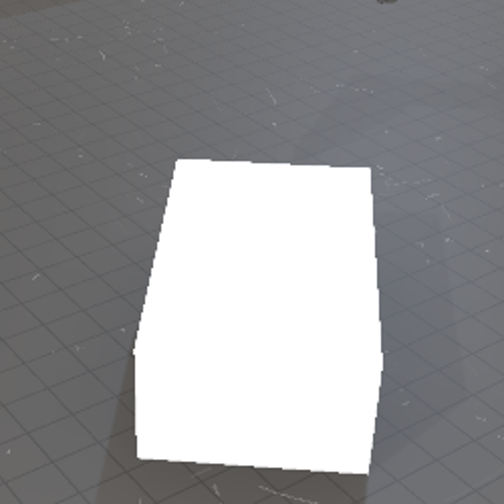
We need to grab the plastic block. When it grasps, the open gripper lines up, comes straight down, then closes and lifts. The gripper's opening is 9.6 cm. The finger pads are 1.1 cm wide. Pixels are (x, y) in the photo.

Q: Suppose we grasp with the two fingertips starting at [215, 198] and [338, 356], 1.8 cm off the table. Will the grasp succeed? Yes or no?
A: No
